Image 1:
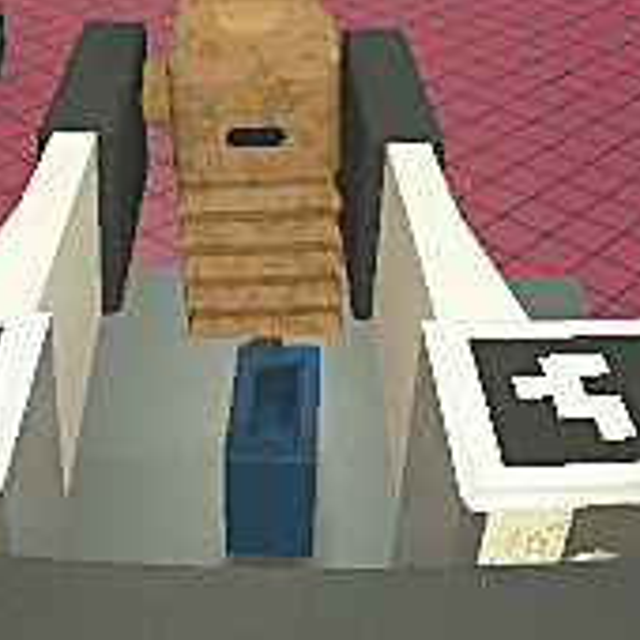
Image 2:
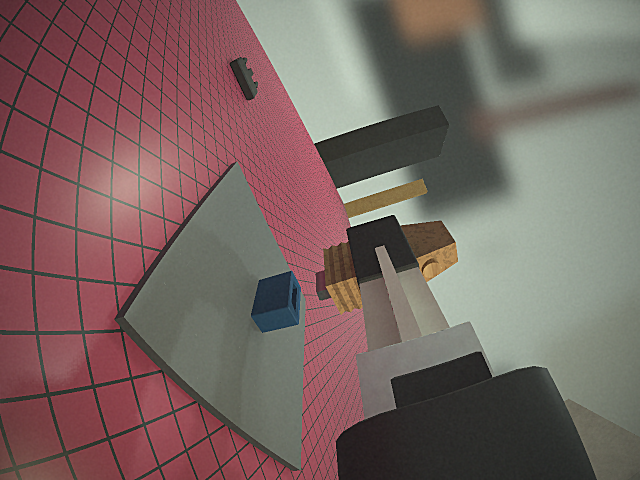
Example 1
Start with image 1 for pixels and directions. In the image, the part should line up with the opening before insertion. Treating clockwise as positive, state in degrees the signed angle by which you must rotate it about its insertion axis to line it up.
+4°
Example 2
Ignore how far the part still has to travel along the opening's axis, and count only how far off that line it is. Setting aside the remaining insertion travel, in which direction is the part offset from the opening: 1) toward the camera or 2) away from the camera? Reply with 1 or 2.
2
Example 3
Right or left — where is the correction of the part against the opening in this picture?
Right
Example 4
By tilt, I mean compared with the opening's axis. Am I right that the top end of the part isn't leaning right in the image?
Yes
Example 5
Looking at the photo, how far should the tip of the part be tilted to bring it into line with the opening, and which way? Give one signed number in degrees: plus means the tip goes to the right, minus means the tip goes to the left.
-2°
